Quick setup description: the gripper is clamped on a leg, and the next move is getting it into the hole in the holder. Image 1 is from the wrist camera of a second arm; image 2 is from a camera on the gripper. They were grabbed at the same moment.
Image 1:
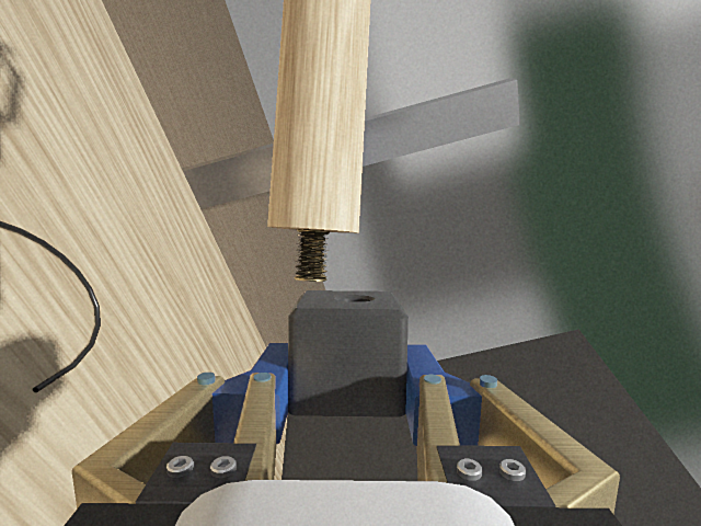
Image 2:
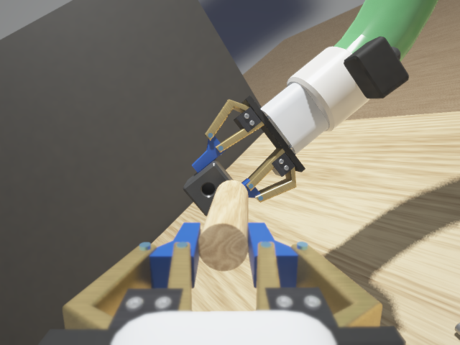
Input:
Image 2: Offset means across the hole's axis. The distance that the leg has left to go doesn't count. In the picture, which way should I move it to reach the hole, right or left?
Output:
left

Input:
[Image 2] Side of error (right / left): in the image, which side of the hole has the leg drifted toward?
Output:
Right

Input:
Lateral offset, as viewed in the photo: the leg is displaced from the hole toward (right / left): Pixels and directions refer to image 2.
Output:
Right

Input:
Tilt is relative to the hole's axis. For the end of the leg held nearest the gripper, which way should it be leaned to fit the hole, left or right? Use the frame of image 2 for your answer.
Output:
right

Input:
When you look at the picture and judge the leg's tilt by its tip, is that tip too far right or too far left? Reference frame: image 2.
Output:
The tip is too far right.

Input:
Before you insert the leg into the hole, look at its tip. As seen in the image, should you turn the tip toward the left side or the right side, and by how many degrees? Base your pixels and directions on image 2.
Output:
The left side, 4 degrees
